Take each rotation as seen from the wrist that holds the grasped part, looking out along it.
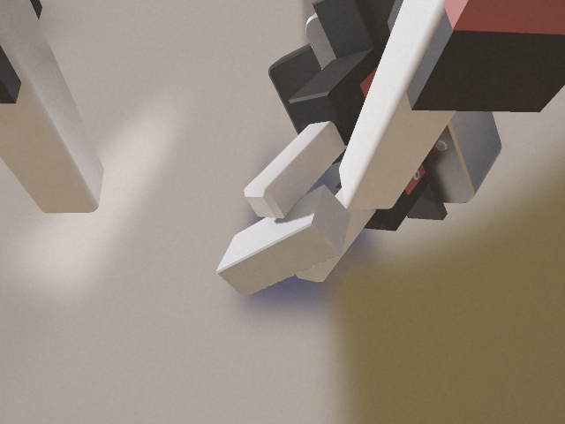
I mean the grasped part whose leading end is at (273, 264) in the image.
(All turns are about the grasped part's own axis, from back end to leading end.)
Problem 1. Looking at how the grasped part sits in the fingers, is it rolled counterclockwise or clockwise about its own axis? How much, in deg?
14° clockwise
